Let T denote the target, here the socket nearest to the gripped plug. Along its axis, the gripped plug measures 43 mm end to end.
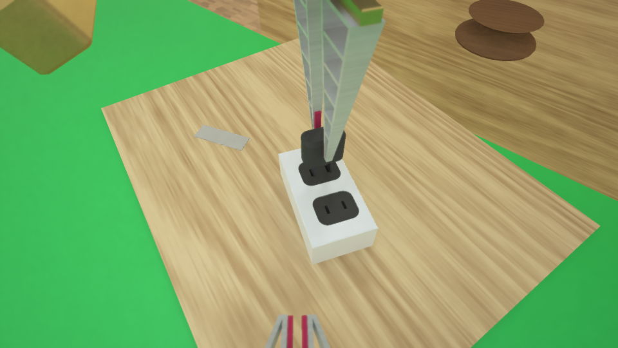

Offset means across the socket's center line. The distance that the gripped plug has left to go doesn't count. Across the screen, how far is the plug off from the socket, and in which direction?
1.6 mm to the right
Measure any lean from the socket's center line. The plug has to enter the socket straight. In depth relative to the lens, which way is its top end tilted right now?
Toward the lens
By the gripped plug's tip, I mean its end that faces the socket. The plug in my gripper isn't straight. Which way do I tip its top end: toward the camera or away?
Away from the camera.
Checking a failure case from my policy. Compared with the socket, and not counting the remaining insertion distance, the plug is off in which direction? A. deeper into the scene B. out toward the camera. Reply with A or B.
B
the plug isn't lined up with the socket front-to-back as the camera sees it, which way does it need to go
back, away from the camera
